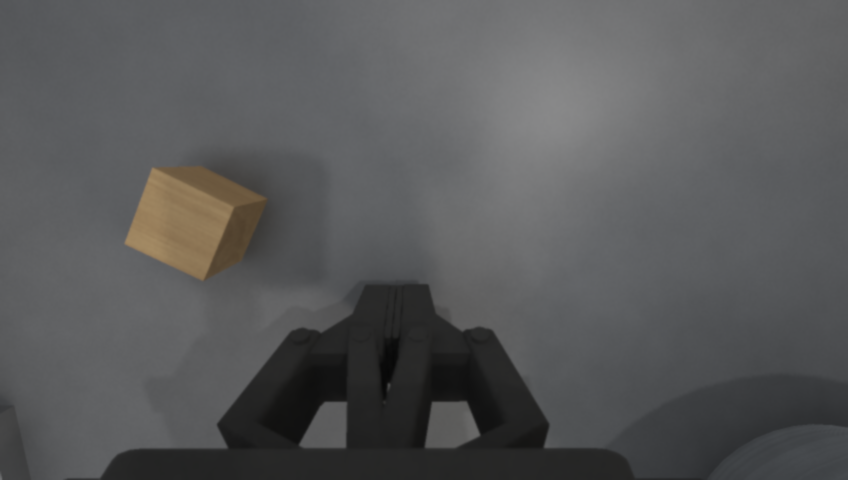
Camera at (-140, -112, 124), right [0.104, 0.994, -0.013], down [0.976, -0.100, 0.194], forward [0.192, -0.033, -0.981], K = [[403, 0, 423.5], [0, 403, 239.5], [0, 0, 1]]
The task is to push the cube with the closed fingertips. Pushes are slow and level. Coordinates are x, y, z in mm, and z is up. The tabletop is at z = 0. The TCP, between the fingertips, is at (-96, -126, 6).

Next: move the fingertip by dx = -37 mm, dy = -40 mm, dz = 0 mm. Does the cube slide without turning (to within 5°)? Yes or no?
No
